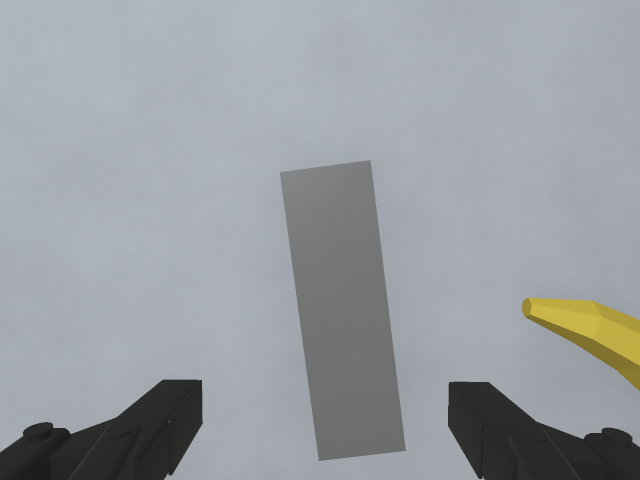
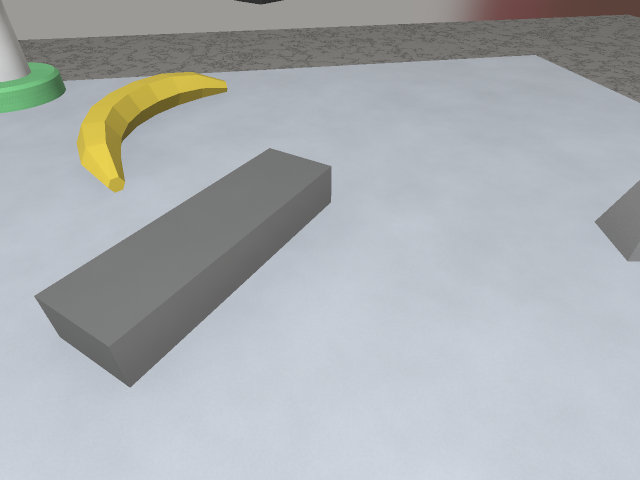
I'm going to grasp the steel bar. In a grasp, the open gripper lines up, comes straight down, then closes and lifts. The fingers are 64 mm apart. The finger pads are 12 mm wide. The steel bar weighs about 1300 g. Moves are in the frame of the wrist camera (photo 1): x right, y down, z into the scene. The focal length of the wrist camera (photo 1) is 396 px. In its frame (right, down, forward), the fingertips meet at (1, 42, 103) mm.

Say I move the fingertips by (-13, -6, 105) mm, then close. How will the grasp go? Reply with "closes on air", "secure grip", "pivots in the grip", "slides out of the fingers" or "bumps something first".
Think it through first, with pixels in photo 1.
Open fingertips: (236, 309) and (357, 310)
Their height above the table: 15 mm
Way in: a finger hits the steel bar at (360, 325).
Answer: bumps something first

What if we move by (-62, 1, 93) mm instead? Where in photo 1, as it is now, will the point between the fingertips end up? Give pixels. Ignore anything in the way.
(196, 328)

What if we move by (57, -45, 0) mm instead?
(545, 231)

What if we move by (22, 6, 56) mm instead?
(378, 360)

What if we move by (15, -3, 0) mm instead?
(381, 393)

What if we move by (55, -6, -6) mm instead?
(548, 387)

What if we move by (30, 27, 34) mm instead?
(410, 439)

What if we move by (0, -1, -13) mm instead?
(325, 422)
